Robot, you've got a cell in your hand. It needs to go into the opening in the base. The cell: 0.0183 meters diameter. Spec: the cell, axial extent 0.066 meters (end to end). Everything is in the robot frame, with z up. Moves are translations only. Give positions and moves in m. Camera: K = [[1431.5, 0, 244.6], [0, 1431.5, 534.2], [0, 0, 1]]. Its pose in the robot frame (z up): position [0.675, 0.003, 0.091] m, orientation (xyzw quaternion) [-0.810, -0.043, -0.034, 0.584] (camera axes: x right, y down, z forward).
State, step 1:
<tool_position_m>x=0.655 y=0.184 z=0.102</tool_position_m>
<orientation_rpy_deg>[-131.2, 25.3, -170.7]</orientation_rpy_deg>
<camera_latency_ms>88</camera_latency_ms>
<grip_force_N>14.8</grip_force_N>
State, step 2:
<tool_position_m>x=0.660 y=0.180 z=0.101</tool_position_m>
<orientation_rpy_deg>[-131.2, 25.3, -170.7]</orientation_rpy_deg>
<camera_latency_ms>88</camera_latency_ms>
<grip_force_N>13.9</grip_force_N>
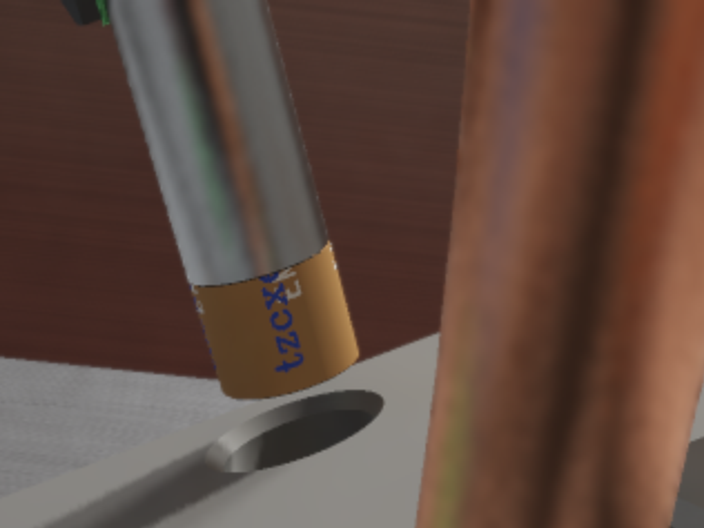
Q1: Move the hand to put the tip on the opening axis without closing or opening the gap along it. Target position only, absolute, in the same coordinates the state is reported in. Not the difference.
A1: x=0.658 y=0.178 z=0.100
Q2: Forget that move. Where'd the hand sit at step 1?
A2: x=0.655 y=0.184 z=0.102
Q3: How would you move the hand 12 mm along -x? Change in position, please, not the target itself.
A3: x=-0.012 y=0.000 z=0.000
